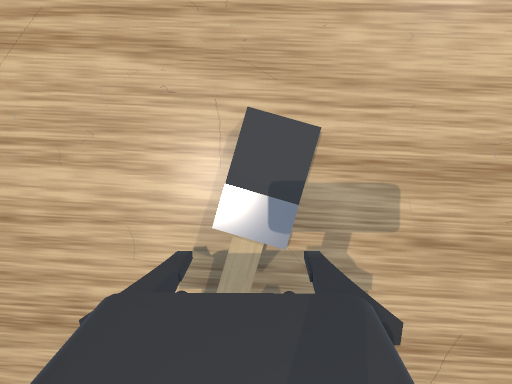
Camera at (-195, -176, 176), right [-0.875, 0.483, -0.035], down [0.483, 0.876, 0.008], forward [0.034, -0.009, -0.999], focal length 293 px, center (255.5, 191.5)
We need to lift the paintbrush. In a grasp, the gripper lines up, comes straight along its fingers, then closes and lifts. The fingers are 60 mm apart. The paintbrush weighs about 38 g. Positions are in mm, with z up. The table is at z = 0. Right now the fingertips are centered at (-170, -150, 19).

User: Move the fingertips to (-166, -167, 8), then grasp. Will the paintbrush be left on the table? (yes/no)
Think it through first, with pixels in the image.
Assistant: Open fingertips: (176, 227) and (280, 227)
Their height above the table: 8 mm
Way in: a finger hits the paintbrush at (282, 234).
Answer: yes
